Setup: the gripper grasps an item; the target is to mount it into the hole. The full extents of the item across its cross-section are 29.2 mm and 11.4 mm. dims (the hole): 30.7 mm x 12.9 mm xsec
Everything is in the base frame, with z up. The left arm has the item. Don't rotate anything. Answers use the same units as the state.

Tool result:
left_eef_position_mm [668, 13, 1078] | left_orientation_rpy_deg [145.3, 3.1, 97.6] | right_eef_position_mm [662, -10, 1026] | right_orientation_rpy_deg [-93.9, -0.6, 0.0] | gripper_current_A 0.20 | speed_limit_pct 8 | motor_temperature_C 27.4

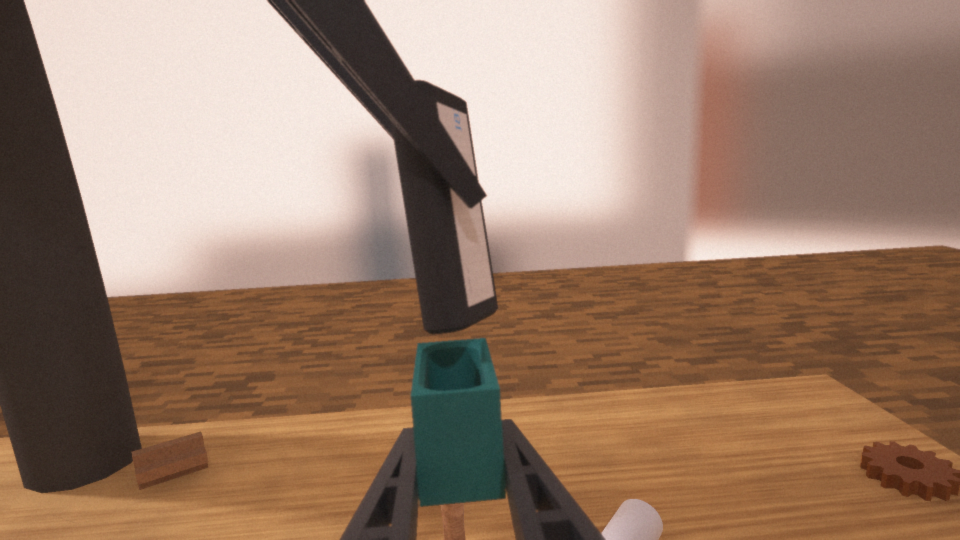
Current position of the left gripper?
[668, 13, 1078]

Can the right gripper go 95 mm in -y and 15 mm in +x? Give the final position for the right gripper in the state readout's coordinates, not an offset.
[677, -105, 1026]

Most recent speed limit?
8%
